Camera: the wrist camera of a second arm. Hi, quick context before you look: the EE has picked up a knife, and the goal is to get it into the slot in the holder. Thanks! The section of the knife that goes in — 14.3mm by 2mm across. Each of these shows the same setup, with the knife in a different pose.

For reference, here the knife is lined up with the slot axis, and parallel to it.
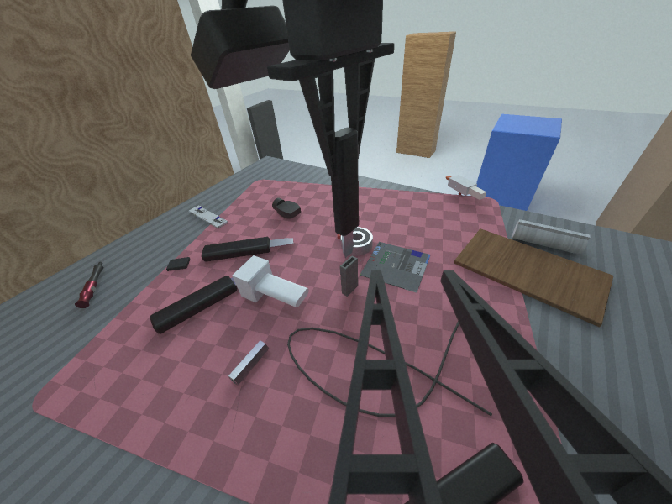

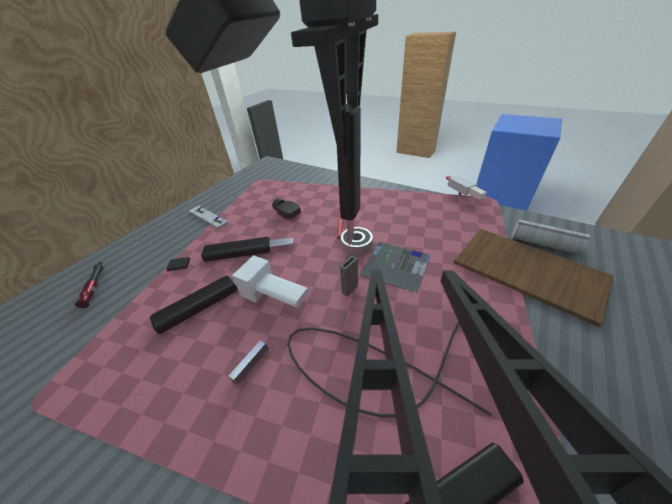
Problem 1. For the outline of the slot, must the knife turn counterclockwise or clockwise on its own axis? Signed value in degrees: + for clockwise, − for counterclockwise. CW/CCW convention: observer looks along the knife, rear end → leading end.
20.7

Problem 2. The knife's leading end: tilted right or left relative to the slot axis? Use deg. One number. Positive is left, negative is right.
0.7

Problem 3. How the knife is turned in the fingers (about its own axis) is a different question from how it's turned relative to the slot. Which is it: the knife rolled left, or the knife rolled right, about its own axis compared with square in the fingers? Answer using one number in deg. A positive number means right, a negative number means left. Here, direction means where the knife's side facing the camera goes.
0.0

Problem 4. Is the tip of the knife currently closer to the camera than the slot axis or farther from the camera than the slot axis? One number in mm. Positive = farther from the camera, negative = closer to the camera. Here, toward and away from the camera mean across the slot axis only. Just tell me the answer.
2.9

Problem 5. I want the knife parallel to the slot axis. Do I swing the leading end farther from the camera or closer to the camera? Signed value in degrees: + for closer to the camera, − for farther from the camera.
-0.8
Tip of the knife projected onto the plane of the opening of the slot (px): [351, 260]
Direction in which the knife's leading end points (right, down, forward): [0.06, 0.76, 0.65]

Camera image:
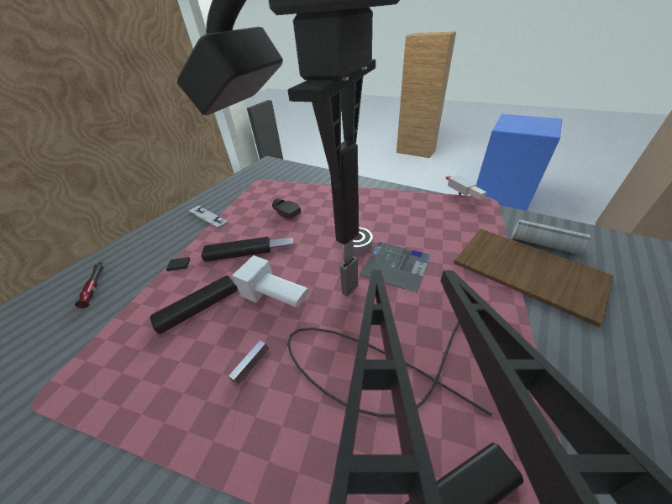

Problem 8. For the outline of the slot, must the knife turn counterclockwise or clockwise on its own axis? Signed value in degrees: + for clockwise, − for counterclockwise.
0.0

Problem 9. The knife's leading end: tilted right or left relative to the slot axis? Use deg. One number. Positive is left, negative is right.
-0.1

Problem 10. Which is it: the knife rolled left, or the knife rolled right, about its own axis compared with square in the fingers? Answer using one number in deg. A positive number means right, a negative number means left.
-18.1

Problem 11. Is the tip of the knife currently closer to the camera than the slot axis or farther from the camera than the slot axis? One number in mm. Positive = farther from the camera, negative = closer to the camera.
-0.1

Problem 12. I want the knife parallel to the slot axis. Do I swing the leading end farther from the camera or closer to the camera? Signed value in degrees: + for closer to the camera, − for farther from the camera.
0.1
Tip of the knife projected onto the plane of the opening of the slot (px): [348, 262]
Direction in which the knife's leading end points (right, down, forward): [0.07, 0.75, 0.66]

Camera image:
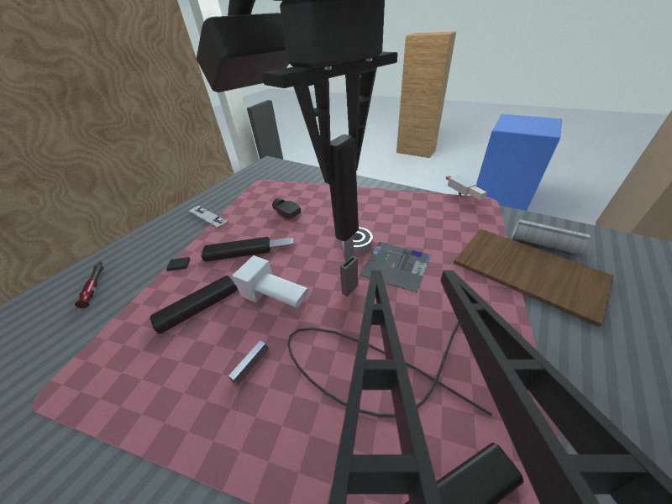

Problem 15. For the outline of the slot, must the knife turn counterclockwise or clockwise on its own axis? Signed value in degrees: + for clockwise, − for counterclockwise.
2.2

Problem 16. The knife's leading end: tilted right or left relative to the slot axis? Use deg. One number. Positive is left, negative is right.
-1.4

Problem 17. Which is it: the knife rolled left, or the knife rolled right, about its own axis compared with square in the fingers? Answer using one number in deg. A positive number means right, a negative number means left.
7.5

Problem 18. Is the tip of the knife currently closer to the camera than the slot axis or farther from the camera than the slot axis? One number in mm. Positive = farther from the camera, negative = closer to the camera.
-1.5

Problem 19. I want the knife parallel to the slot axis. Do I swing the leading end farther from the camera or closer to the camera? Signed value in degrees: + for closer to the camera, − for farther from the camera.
1.6
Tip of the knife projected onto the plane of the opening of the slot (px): [349, 263]
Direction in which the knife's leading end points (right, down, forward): [0.09, 0.73, 0.68]

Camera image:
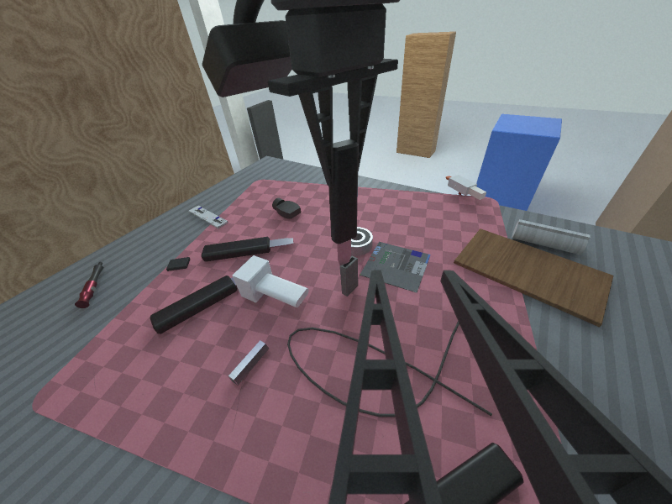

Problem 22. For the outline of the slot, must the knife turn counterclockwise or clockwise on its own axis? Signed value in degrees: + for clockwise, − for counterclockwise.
-16.6

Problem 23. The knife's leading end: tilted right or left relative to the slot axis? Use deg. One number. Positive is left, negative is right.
2.0

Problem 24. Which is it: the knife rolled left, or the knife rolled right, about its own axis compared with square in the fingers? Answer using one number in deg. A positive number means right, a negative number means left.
-11.7

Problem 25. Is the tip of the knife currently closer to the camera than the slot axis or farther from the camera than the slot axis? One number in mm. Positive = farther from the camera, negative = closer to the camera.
-4.1

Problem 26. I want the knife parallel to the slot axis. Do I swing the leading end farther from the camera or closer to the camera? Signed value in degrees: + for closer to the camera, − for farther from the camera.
-2.0
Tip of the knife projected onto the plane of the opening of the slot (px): [344, 265]
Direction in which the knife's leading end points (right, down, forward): [0.04, 0.77, 0.63]

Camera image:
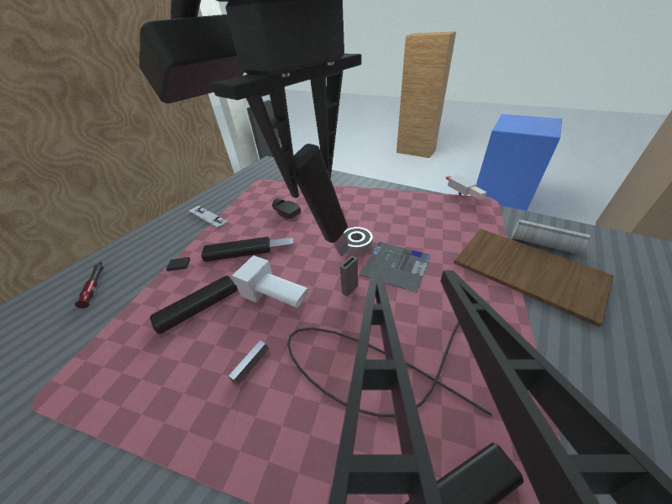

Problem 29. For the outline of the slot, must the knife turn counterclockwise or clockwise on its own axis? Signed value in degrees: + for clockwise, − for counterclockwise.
0.0

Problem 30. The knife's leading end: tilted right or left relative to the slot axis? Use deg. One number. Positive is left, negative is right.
-11.7

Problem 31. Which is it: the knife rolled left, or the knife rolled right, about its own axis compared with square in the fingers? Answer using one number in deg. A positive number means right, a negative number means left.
0.0

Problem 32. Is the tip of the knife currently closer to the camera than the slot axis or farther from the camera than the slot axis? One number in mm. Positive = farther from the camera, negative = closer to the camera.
1.6

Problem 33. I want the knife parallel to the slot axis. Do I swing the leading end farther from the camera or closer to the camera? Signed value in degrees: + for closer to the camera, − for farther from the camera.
13.1
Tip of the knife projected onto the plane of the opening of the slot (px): [345, 261]
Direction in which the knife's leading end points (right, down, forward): [0.27, 0.56, 0.79]

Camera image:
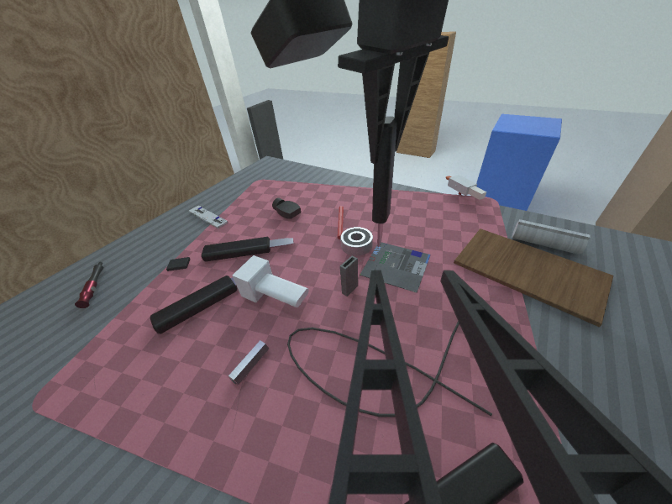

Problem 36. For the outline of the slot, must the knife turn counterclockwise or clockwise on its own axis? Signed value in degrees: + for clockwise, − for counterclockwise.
20.1

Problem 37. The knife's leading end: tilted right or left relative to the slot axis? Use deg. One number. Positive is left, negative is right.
0.3

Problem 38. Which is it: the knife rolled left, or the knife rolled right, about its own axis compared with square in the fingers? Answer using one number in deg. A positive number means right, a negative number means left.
21.3

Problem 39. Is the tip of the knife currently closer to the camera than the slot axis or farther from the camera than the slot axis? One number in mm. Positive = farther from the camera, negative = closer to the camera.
15.4

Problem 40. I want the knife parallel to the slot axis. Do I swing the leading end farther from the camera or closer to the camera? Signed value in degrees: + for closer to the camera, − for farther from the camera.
-2.1
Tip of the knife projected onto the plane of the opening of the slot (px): [379, 252]
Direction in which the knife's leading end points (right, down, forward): [0.06, 0.77, 0.63]
